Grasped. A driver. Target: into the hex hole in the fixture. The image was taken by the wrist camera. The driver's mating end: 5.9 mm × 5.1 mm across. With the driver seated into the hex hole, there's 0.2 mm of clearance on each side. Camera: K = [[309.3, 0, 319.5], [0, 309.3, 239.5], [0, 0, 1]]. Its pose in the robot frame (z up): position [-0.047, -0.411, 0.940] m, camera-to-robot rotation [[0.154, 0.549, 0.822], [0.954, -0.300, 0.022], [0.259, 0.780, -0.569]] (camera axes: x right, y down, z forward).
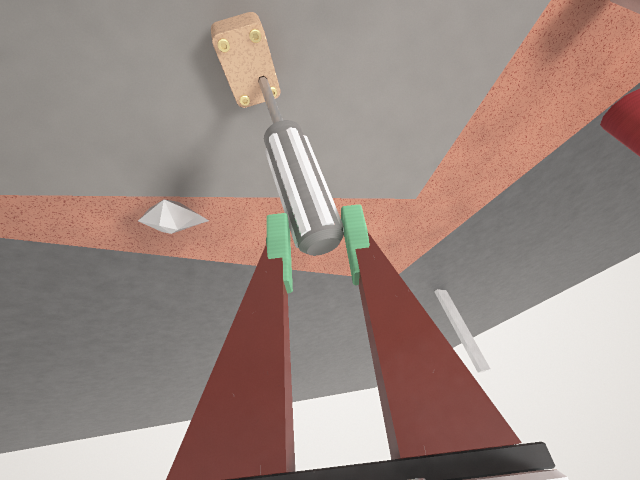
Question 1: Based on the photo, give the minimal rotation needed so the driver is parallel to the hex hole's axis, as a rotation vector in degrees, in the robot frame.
[2, -9, 0]
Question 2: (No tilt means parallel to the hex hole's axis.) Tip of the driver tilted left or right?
Left
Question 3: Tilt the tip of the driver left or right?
Right
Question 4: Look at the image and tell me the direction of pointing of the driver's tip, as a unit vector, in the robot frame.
[-0.16, -0.03, -0.99]
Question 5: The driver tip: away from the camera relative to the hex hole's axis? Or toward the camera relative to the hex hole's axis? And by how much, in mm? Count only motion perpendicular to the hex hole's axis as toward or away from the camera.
0.1 mm toward
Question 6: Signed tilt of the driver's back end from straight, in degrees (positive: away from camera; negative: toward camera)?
+9°
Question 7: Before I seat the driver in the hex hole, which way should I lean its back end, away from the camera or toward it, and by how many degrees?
Toward the camera, by 9 degrees.
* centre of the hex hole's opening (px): x=262, y=80
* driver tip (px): x=262, y=80
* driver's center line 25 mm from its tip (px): x=272, y=107
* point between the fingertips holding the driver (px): x=314, y=216
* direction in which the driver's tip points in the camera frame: [-0.31, -0.85, 0.43]
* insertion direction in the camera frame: [-0.26, -0.78, 0.57]
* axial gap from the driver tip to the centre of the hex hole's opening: 0.6 mm
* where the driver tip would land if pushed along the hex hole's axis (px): x=262, y=80
